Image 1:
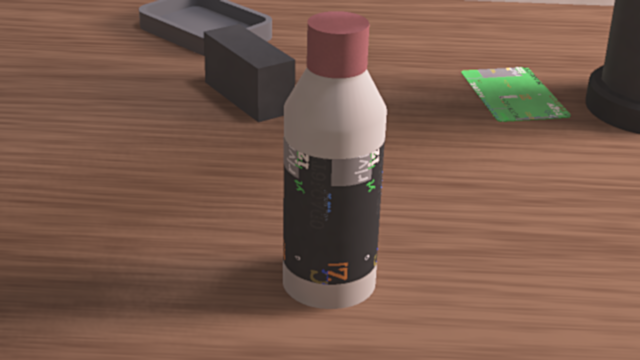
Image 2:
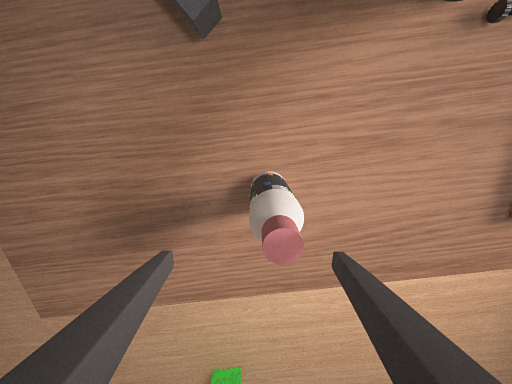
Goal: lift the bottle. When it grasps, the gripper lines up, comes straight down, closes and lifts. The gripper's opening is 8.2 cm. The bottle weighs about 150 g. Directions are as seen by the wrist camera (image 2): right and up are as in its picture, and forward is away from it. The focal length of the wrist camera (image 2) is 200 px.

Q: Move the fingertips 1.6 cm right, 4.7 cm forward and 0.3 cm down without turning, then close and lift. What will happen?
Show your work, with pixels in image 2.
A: Open fingertips: (221, 240) and (330, 241)
Their height above the table: 12.8 cm
Way in: clear.
The fingers overlap it by 1.5 cm from their tips.
Width at the pads: 2.7 cm
Once gripped, the pads press on it head-on.
Weight: about 150 g
Center of mass: (272, 204), 0.4 cm horizontally from the middle of where it's gripped
The pads can hold that.
Answer: It's held firmly, and lifts cleanly.

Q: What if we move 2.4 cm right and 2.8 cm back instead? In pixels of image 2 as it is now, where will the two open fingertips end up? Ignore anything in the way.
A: (207, 282) and (425, 283)

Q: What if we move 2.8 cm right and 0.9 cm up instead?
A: (228, 240) and (387, 241)

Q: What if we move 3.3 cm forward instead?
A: (193, 241) and (313, 241)

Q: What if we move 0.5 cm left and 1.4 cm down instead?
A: (162, 285) and (322, 286)
